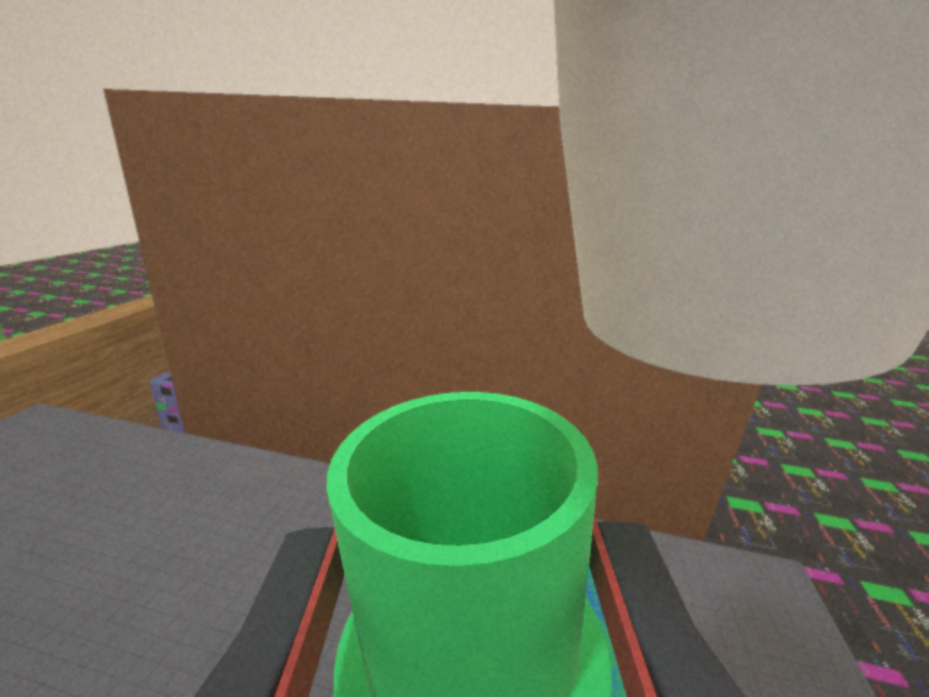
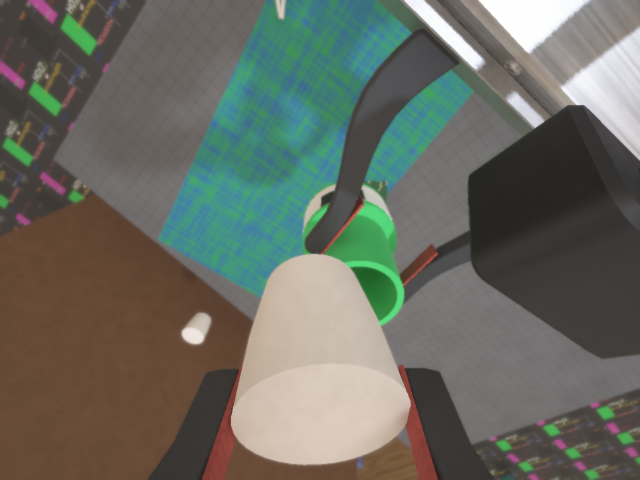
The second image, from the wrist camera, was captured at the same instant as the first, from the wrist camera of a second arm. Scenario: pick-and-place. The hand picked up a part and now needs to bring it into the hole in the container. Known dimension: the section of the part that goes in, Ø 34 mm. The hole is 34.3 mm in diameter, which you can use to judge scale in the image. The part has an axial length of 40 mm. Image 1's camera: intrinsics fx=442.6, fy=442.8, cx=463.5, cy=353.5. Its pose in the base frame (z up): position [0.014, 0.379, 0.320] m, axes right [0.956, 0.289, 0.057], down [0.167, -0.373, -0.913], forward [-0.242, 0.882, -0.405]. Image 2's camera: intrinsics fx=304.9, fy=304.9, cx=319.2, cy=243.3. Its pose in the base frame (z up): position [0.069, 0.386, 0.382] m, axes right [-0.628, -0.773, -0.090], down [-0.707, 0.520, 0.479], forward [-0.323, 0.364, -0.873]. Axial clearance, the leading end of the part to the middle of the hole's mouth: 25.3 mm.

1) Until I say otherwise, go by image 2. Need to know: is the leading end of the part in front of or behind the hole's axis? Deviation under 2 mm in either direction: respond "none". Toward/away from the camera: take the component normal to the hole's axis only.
In front
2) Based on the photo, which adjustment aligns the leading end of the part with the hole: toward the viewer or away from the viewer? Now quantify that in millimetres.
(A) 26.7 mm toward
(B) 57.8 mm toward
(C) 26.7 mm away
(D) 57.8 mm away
C
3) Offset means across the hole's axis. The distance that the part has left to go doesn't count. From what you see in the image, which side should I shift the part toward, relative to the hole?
The right
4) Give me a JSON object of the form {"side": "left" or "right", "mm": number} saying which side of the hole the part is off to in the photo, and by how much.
{"side": "left", "mm": 15.8}
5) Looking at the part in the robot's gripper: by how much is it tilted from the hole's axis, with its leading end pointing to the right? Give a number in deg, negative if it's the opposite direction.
-4.7
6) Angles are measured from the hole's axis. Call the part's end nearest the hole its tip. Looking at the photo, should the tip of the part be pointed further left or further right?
It should be pointed further right.
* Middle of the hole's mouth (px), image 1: [461, 455]
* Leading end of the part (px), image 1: [726, 313]
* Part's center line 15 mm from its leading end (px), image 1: [753, 158]
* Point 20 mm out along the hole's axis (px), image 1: [455, 332]
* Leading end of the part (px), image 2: [312, 292]
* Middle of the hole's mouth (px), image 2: [356, 298]
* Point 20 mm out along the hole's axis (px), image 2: [361, 335]
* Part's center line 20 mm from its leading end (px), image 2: [316, 344]
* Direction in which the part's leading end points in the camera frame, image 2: [-0.07, -0.52, 0.85]
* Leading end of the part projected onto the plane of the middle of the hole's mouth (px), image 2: [314, 248]
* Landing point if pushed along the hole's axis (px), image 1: [686, 501]
